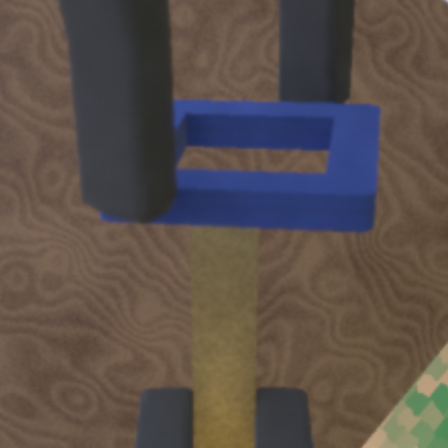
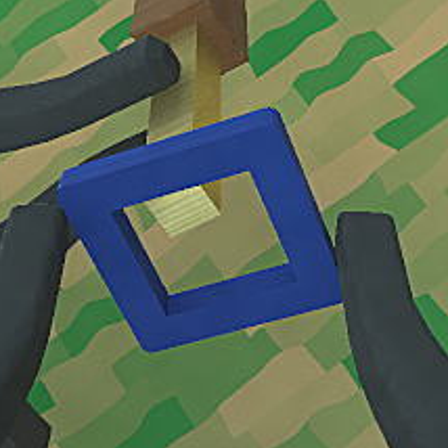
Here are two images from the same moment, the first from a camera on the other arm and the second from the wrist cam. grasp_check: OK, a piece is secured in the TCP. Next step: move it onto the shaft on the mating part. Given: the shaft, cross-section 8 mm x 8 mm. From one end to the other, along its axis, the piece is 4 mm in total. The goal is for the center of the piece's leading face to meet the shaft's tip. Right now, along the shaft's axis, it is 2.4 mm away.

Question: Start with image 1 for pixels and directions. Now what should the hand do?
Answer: Turn the piece 9° anticlockwise, as seen from its rear end. Then guide it straight on.
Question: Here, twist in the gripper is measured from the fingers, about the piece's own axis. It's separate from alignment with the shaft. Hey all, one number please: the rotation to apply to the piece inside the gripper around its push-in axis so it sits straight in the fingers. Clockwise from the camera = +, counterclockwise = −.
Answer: 22°
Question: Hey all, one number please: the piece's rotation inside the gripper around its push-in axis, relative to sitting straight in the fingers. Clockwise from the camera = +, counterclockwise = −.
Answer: -22°
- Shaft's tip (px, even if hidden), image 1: [223, 202]
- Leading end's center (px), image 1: [250, 176]
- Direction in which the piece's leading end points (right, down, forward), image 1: [0.02, 0.85, 0.52]
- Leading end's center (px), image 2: [207, 226]
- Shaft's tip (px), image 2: [180, 206]
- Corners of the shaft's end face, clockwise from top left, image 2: [140, 197], [190, 172], [221, 214], [171, 238]
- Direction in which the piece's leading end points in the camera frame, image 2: [0.03, -0.54, 0.84]
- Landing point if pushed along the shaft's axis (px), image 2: [207, 216]
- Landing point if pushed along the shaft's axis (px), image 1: [250, 195]
